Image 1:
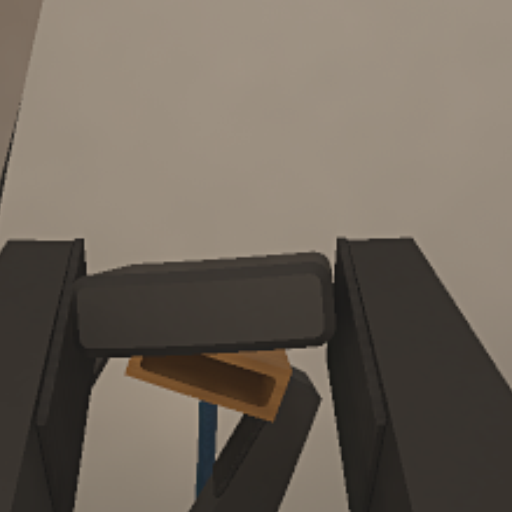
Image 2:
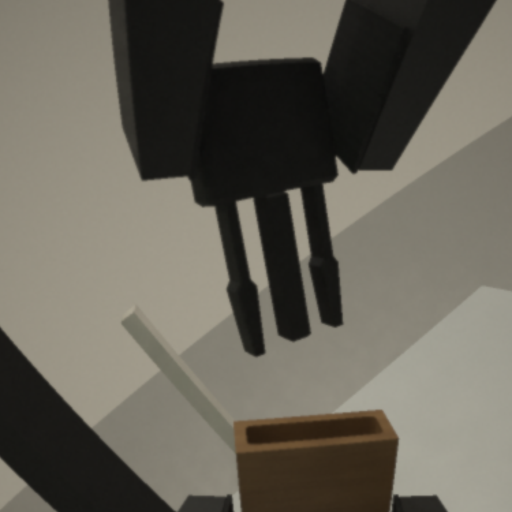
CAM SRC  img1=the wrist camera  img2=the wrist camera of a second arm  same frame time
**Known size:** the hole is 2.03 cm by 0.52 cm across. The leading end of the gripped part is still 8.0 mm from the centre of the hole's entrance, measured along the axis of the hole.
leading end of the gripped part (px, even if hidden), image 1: (246, 275)
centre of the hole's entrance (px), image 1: (208, 373)
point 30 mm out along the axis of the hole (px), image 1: (207, 442)
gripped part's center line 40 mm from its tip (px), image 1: (207, 306)
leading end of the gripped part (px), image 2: (294, 337)
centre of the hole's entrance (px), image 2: (314, 429)
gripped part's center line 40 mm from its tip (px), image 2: (254, 100)
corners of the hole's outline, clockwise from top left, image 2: (245, 426), (374, 415), (384, 433), (247, 445)
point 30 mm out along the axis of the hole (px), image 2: (317, 225)
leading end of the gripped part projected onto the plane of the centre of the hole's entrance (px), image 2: (295, 378)
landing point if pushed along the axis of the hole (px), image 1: (244, 266)
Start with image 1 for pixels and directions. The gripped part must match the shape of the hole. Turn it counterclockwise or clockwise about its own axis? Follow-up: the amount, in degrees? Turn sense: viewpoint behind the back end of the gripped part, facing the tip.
clockwise, 23 degrees
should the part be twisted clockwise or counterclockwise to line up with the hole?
clockwise
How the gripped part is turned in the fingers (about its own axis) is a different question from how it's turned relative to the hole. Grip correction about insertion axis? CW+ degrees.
+4°
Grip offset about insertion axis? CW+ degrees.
-4°
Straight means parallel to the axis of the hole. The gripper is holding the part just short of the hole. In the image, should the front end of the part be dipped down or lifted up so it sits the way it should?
up
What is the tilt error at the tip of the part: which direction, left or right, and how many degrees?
Right, 8°
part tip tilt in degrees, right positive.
8
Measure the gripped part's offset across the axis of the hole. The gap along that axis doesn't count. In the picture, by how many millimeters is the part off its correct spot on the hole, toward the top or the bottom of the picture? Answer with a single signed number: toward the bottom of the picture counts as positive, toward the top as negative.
-17 mm
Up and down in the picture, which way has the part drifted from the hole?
Up
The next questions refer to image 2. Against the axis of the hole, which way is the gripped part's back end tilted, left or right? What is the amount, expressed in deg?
left, 9 degrees
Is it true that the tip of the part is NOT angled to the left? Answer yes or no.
yes
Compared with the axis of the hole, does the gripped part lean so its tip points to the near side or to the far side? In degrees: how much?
near side, 1 degree
